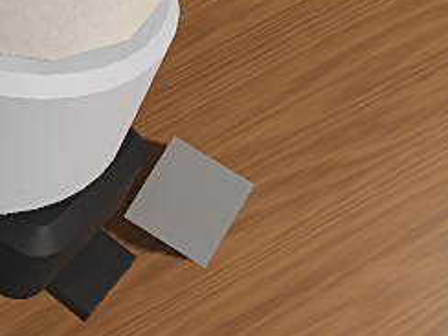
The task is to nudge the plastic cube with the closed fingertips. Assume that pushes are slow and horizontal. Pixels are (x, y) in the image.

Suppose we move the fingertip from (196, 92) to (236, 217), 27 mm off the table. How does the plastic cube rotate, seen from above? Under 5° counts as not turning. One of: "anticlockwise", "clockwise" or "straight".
clockwise

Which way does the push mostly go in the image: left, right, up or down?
down
